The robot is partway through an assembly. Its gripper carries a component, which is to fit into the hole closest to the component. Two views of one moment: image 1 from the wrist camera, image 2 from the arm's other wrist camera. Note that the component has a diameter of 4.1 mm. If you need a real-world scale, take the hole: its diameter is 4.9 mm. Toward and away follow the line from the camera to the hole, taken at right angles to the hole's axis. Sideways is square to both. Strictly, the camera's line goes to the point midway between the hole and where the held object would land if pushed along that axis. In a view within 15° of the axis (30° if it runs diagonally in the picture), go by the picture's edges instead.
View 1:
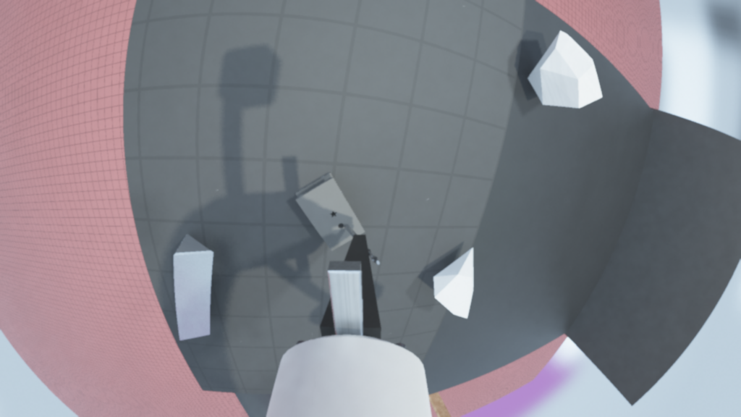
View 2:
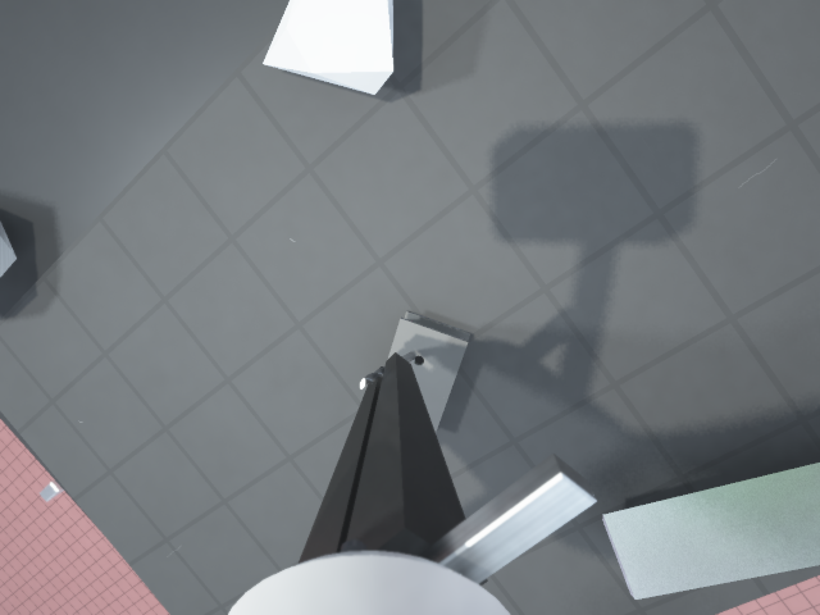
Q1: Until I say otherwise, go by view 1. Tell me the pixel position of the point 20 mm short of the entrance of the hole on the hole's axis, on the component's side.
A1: x=345, y=237

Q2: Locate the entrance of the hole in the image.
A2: x=341, y=225

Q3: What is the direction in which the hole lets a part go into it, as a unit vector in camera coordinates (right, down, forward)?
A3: [-0.27, -0.40, 0.87]

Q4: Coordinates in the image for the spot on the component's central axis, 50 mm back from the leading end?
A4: x=373, y=257

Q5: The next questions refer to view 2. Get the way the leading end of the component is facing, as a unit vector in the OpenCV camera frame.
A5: [0.32, -0.08, 0.94]

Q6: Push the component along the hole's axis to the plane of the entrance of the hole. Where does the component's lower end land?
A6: x=412, y=354

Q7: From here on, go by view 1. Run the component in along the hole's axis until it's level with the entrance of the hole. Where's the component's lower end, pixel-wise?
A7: x=346, y=225

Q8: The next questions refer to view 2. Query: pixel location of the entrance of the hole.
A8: x=418, y=360

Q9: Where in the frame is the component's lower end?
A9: x=411, y=355

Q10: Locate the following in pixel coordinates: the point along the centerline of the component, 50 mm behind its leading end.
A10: x=369, y=379

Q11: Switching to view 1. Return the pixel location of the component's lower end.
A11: x=346, y=225

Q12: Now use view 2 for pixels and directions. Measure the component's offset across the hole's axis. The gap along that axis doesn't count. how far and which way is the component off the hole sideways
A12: 4 mm left

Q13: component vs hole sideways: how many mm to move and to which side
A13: 4 mm, right

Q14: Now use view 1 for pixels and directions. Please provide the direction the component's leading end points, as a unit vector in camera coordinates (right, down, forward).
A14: [-0.45, -0.39, 0.81]

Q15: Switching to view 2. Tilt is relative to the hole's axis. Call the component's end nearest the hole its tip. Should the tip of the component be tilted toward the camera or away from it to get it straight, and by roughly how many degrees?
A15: Toward the camera, 4°

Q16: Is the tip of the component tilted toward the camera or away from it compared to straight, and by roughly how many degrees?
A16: Away from the camera, 4°
